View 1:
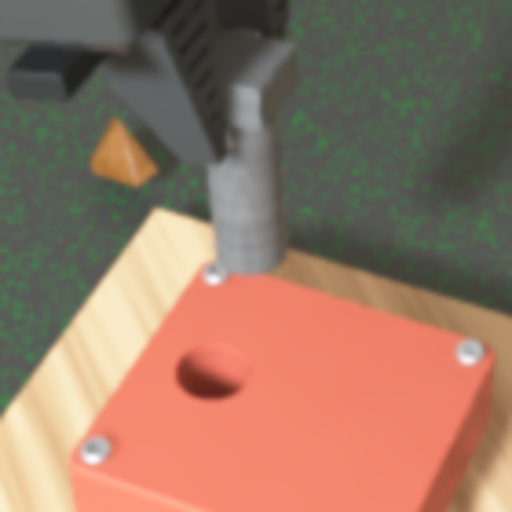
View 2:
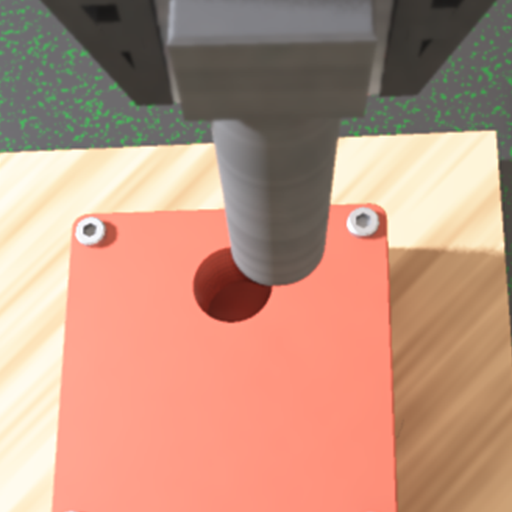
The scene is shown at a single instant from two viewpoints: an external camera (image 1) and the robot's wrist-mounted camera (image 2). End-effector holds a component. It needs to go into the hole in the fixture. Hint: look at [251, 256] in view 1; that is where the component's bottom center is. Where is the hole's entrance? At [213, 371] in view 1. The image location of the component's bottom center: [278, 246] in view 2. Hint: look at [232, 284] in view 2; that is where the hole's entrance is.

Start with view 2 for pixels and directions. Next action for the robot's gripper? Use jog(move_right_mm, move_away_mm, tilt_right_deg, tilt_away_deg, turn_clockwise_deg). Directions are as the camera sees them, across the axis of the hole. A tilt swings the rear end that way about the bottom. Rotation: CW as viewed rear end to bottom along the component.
jog(-10.3, 7.5, -3, -3, 0)
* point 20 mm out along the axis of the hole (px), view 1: [210, 311]
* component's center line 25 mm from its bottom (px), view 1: [245, 170]
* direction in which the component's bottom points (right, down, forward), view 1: [0.03, 0.82, 0.57]
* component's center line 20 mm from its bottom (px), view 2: [276, 178]
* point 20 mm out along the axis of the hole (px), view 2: [219, 244]
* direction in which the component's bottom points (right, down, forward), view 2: [0.04, 0.26, 0.96]
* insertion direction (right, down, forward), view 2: [0.09, 0.21, 0.97]
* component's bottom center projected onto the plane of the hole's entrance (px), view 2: [285, 304]
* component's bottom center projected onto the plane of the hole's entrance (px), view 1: [254, 344]
